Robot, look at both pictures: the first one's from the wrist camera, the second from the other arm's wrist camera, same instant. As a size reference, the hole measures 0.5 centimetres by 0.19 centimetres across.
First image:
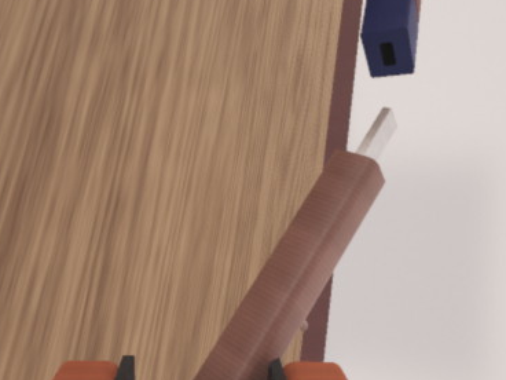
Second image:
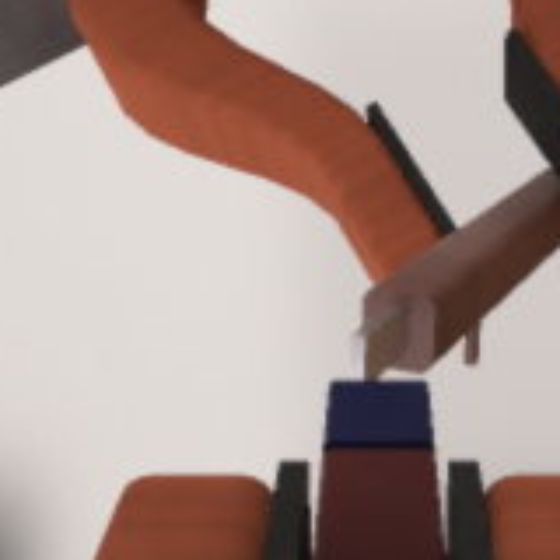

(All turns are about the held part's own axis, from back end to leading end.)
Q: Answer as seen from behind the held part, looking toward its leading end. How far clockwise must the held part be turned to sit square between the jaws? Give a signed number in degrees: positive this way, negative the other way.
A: +34
